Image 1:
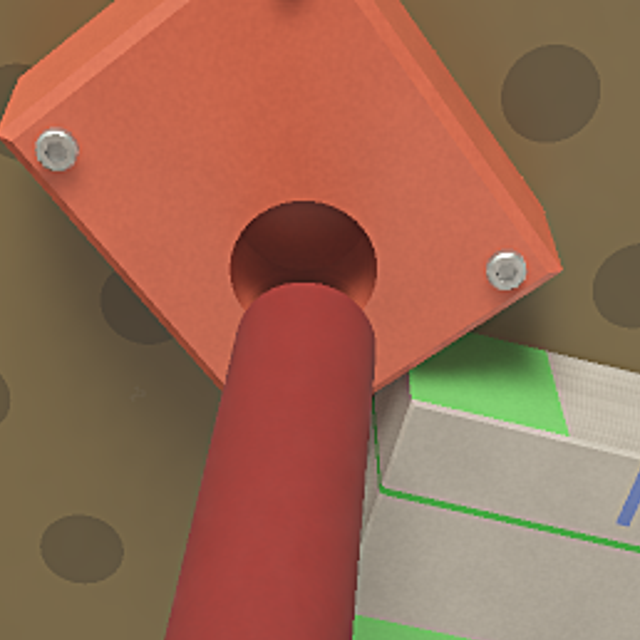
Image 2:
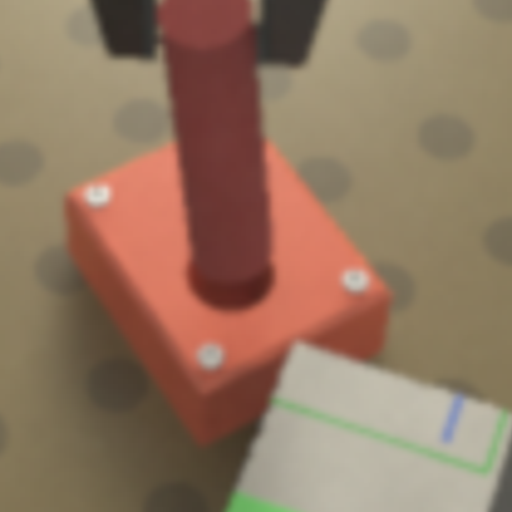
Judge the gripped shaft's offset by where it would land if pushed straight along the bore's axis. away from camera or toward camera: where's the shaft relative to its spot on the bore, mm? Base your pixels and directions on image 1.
away from camera, 3.3 mm

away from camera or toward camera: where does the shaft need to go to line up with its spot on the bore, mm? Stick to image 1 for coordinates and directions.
toward camera, 3.3 mm

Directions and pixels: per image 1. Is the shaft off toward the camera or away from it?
away

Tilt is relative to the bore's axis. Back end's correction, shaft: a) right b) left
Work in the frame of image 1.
a
